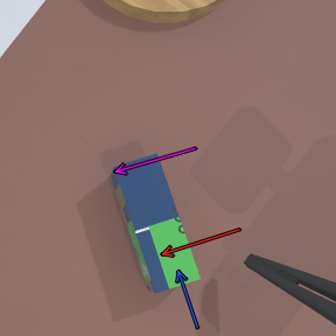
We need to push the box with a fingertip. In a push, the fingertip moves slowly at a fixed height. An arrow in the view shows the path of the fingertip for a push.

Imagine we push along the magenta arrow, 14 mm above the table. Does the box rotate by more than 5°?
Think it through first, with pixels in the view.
The push goes from [195, 148] to [115, 171].
In the view, it goes mostly left.
The center of mass is at [152, 223].
The push's line passes above the center of mass.
Pushing left, above the center of mass, turns it counterclockwise.
Answer: Yes
